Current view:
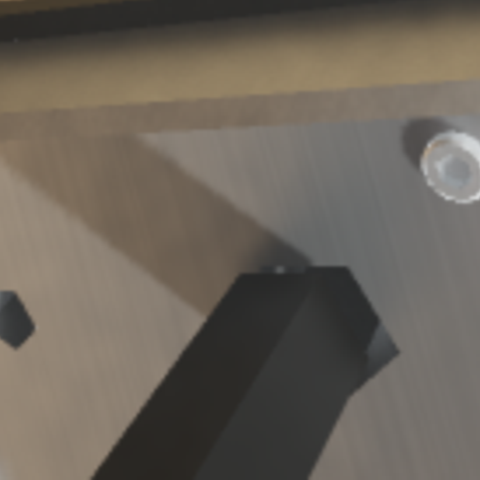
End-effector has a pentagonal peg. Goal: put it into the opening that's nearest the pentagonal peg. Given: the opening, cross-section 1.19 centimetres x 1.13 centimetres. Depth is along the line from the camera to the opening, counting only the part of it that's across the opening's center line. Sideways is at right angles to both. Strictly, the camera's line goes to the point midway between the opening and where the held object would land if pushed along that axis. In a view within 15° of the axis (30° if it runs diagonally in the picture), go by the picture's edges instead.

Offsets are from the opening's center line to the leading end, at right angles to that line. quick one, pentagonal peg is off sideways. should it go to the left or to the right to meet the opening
to the right

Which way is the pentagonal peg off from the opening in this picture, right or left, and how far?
Left, 1.5 mm

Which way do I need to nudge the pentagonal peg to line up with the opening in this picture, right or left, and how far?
Right, 1.5 mm

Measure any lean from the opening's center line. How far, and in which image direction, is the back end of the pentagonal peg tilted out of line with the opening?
1.6° to the left

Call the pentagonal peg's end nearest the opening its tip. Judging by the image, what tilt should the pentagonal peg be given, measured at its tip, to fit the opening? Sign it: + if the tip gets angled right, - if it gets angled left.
-1.6°

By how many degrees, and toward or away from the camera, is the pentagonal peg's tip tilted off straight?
2.0 degrees, away from the camera.

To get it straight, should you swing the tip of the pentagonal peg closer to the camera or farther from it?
closer

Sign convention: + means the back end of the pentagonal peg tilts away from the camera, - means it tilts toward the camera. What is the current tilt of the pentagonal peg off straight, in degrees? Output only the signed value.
-2.0

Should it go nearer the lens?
Yes

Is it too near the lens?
No

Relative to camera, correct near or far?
Near
